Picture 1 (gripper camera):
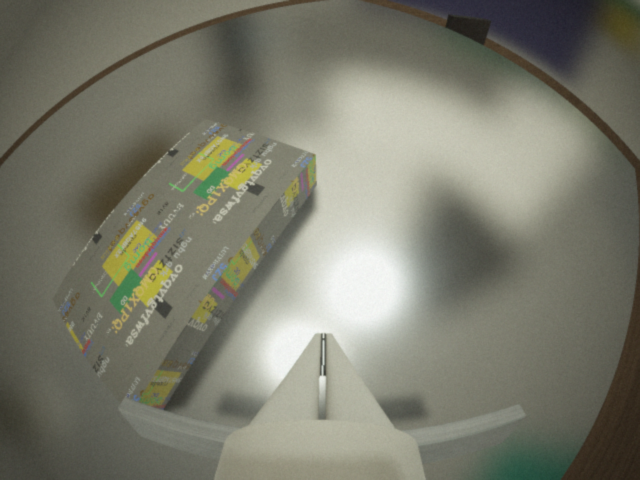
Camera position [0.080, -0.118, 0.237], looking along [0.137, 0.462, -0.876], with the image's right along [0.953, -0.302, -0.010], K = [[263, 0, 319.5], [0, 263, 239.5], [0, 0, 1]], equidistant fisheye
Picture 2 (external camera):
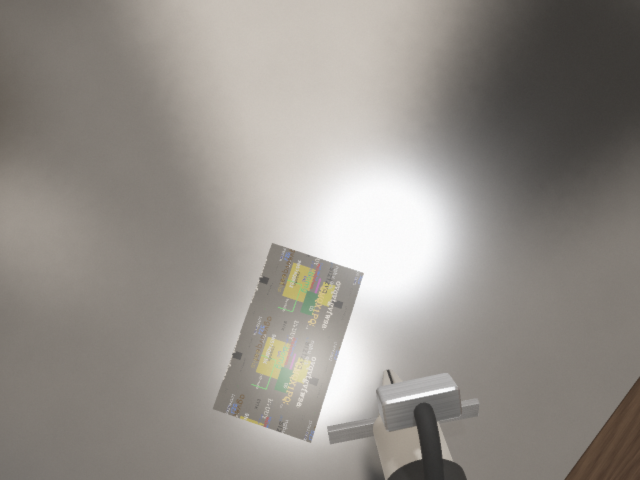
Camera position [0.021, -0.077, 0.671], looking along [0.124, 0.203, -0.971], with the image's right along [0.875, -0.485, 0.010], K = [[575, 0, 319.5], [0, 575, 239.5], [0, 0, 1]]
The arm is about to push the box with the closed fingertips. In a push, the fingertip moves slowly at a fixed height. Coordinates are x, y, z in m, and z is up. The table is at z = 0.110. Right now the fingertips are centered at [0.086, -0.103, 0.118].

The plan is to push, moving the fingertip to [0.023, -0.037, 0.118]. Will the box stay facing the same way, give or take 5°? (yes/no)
yes

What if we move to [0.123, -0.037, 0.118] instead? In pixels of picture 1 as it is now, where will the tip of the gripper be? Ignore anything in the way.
[350, 202]

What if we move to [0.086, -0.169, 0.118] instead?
[369, 467]

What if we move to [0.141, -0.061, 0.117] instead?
[396, 228]

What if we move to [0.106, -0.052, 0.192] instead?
[335, 107]
